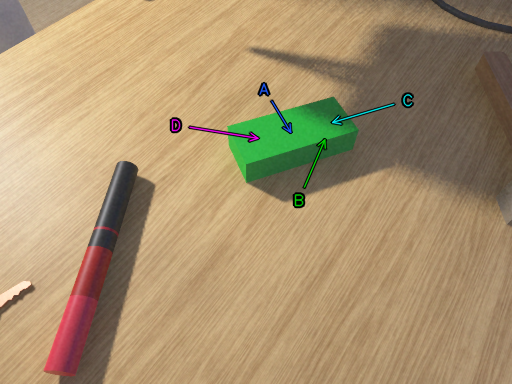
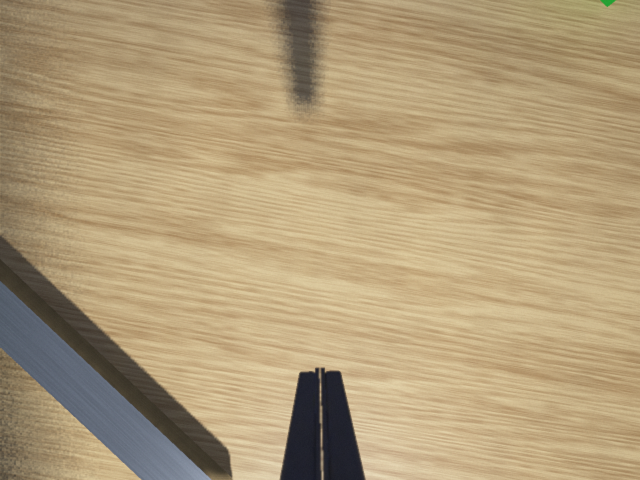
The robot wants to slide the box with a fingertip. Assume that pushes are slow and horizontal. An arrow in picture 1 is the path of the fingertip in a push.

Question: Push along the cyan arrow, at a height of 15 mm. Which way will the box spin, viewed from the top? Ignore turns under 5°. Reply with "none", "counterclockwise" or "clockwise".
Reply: none

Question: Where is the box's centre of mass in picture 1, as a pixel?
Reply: (291, 138)
